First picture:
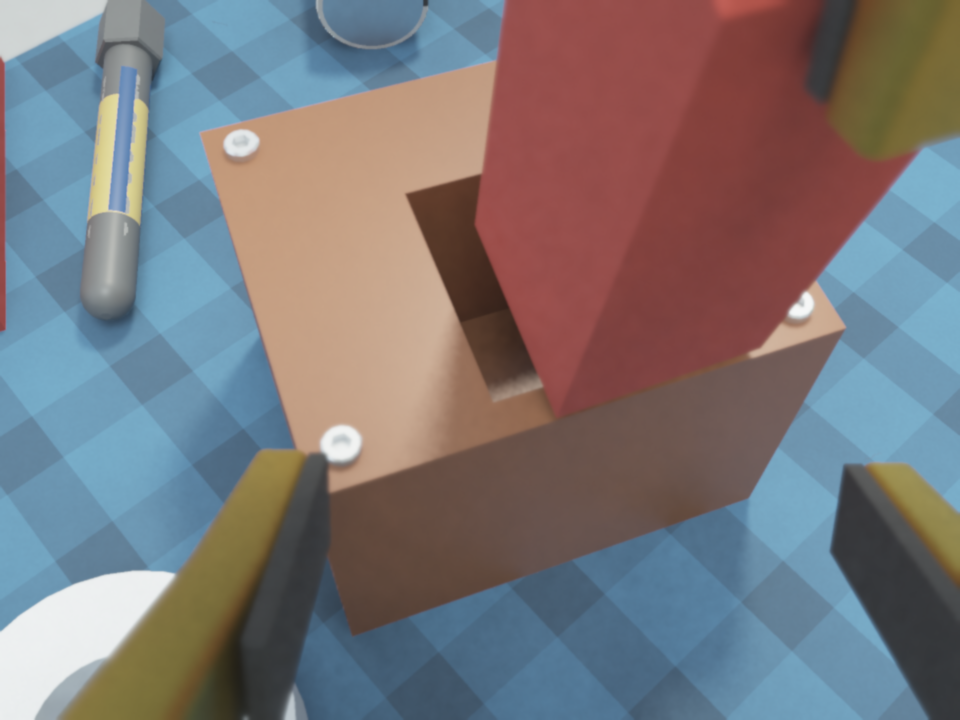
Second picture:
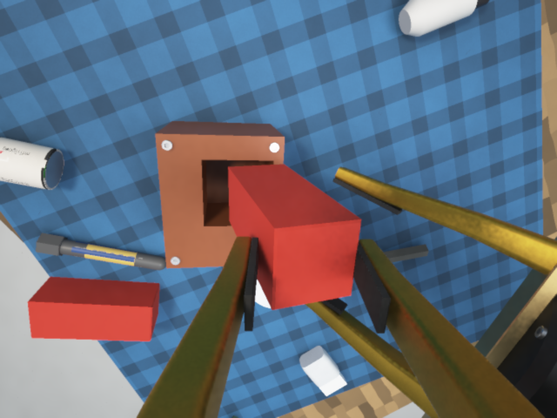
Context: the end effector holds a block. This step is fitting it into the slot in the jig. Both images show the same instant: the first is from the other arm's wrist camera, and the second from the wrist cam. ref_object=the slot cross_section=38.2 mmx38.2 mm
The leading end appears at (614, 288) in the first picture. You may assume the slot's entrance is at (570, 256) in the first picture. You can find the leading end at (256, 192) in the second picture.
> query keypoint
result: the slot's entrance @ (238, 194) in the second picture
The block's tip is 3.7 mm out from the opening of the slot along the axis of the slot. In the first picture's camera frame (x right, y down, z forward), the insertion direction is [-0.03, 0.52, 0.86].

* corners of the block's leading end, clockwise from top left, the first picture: (482, 230), (665, 176), (750, 347), (559, 412)
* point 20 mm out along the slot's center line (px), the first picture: (584, 162)
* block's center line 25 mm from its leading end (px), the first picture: (655, 194)
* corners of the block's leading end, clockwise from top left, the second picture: (229, 167), (282, 165), (280, 214), (230, 219)
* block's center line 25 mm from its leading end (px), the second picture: (269, 208)
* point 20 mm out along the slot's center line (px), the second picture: (239, 207)
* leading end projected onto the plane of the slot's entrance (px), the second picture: (255, 190)
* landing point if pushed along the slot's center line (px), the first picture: (611, 303)
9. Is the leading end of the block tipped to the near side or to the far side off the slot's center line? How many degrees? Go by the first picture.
9 degrees to the far side
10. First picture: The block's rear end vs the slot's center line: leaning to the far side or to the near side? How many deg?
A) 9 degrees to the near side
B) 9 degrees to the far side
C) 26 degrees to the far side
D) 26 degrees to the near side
A
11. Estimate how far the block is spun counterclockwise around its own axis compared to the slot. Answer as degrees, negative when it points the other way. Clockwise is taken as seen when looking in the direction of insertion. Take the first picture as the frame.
1
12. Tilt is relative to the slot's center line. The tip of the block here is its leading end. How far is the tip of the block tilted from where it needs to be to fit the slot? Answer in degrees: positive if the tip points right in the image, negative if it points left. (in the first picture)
-5°
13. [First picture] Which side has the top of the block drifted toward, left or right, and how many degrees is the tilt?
Right, 5°
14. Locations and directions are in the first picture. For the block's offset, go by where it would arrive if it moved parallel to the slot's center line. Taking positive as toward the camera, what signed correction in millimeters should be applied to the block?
-7.0 mm
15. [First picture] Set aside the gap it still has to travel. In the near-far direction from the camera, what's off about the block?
It's too near the camera.
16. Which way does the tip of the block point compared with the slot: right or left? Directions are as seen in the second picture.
Left
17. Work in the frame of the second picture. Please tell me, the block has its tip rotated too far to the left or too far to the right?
Too far to the left.
